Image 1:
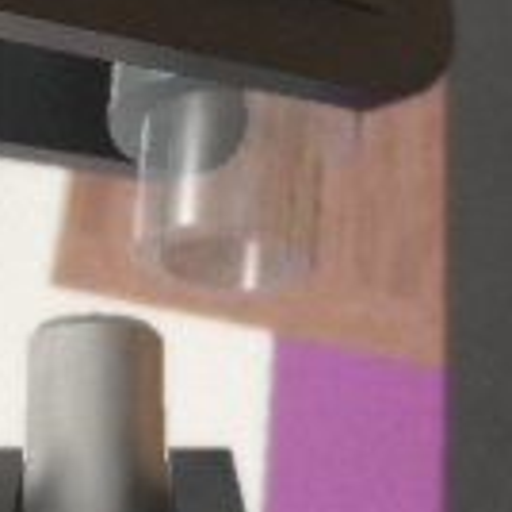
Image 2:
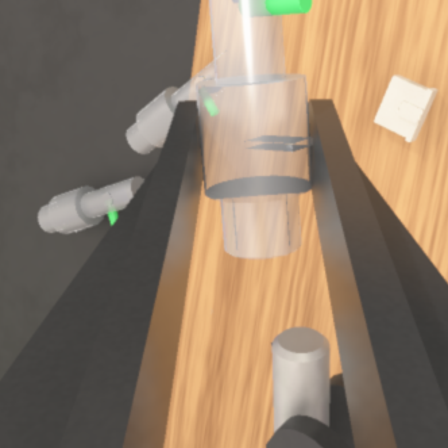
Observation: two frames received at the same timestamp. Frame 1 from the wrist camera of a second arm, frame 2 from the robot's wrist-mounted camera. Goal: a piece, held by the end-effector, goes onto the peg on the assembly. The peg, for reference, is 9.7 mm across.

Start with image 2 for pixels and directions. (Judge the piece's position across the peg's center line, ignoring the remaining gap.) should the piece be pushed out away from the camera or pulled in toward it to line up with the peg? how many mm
pulled in toward the camera, 17.1 mm
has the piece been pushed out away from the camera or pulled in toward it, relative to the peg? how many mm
pushed out away from the camera, 17.1 mm
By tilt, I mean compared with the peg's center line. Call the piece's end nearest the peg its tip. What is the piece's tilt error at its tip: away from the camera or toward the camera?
The tip is off by 8° toward the camera.
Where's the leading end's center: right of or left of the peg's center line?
Left
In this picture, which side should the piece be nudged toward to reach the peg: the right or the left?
It should be nudged toward the right.
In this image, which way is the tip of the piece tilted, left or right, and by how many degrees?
Right, 3 degrees
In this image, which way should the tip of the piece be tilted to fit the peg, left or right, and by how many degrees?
Left, 3 degrees
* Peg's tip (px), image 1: (95, 326)
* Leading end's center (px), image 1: (223, 264)
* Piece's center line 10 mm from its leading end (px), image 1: (232, 147)
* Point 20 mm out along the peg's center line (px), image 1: (95, 52)
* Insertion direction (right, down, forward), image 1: [0.00, 0.99, -0.16]
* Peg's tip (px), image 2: (300, 339)
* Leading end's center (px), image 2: (263, 246)
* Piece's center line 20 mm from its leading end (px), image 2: (255, 141)
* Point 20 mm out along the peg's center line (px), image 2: (299, 231)
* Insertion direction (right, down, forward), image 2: [0.03, 0.95, 0.32]
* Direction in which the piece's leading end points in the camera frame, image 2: [0.08, 0.98, 0.17]
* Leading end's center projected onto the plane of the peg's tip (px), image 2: (264, 287)
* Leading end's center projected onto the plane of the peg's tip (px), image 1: (225, 374)
